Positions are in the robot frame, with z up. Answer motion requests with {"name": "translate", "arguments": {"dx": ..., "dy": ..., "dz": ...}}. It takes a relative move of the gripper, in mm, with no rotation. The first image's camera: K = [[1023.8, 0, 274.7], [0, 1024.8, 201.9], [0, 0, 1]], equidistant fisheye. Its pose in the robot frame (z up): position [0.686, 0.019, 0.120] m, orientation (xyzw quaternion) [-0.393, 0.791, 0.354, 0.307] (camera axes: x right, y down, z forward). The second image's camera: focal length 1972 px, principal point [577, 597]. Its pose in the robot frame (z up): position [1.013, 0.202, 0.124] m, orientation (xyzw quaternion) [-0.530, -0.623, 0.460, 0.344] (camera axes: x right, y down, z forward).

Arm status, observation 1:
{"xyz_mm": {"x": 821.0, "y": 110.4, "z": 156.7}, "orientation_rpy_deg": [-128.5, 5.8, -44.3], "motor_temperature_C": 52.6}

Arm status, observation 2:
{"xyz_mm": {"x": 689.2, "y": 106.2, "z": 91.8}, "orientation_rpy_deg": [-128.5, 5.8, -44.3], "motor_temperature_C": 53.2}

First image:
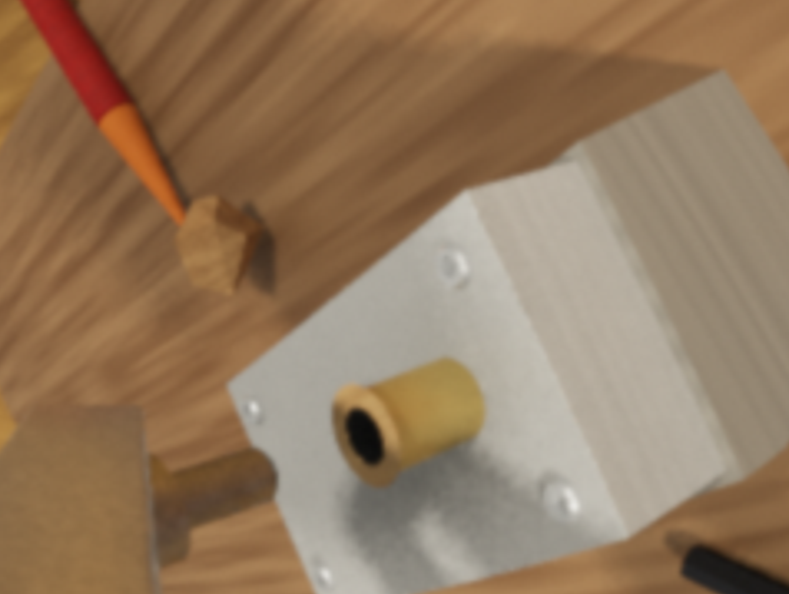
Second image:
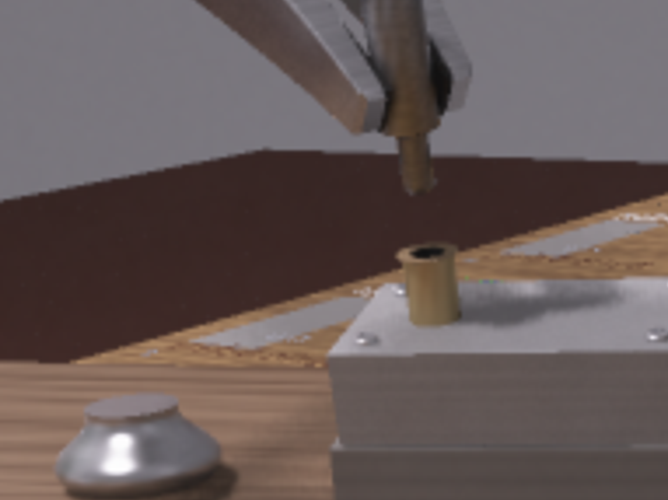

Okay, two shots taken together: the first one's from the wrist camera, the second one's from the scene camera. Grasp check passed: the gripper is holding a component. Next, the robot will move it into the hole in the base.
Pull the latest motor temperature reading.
53.2 C
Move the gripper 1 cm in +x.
{"name": "translate", "arguments": {"dx": 10.0, "dy": 0.0, "dz": 0.0}}
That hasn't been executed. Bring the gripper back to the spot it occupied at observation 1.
{"name": "translate", "arguments": {"dx": 131.8, "dy": 4.2, "dz": 64.9}}
